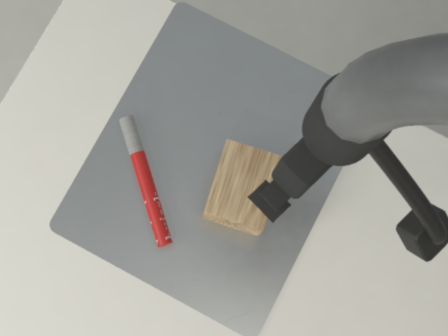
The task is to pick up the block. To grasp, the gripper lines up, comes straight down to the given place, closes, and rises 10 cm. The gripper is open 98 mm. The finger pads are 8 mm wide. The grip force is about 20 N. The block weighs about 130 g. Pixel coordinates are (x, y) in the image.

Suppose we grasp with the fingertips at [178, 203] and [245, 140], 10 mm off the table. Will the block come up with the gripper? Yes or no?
No
